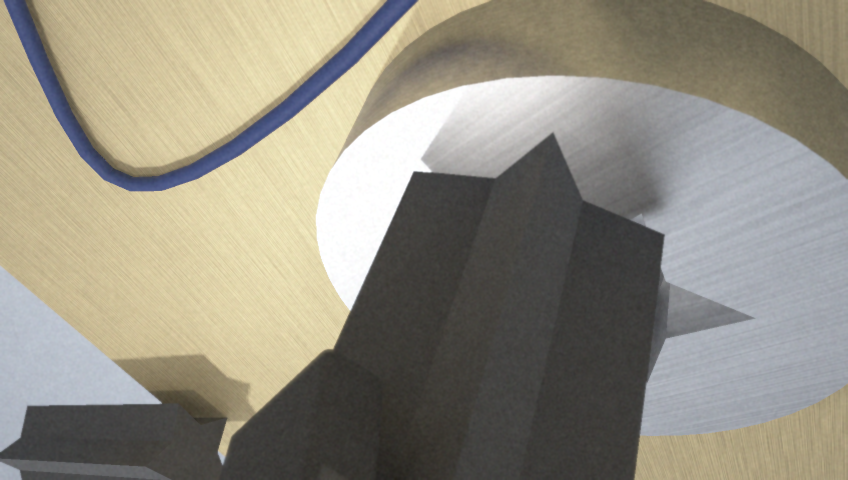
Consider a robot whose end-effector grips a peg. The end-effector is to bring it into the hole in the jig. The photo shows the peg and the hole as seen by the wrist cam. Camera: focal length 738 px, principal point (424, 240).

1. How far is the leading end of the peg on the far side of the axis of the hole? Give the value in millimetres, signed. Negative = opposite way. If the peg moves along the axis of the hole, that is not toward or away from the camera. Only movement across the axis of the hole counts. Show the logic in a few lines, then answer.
Tip at (529, 228), hole at (598, 306)
Gap along the axis ≈ 2.1 mm
Pushed straight in, it lands at (531, 219)
Its miss has a component of 72.7 px towards the camera
Scale that way ≈ 3.62 px/mm
Offset = 72.7 / 3.62 = 20.1 mm
So: -20.1

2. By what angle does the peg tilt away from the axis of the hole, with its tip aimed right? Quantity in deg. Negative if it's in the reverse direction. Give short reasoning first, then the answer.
Tip at (529, 228)
30 mm back along its center line: (484, 387)
If it were straight, that would be at (489, 391)
The difference has a component of 6.1 px left
At about 7.39 px/mm, that's 6.1 / 7.39 = 0.8 mm
Its tail end leans asin(0.8 / 30) = 2° that way, so its tip points right
So: 2

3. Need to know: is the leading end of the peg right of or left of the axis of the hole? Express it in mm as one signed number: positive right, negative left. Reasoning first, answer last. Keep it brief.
Tip at (529, 228), hole at (598, 306)
Gap along the axis ≈ 2.1 mm
Pushed straight in, it lands at (531, 219)
Its miss has a component of 82.0 px left
Scale that way ≈ 5.95 px/mm
Offset = 82.0 / 5.95 = 13.8 mm
So: -13.8

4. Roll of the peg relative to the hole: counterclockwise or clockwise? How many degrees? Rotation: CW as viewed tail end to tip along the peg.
1° counterclockwise

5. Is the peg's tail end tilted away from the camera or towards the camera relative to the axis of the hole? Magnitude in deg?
1° towards
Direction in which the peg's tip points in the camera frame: [0.29, -0.73, 0.62]
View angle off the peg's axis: 48°
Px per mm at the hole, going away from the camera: 3.3
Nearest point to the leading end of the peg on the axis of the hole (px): (597, 315)
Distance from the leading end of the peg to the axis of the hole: 24.3 mm
